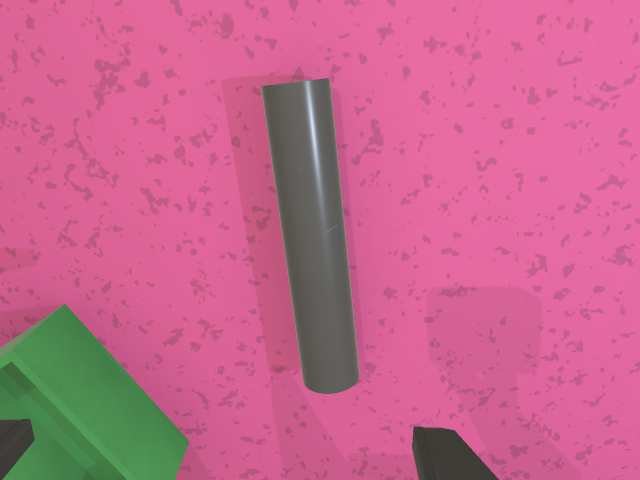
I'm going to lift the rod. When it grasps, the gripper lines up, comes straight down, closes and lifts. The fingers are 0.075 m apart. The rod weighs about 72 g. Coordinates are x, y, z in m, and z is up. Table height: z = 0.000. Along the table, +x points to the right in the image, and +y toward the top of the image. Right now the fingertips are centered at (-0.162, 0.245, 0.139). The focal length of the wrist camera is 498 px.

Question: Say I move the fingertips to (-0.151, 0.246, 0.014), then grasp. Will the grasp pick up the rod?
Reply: Yes

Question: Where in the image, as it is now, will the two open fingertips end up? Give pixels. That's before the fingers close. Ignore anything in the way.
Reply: (220, 233) and (393, 235)
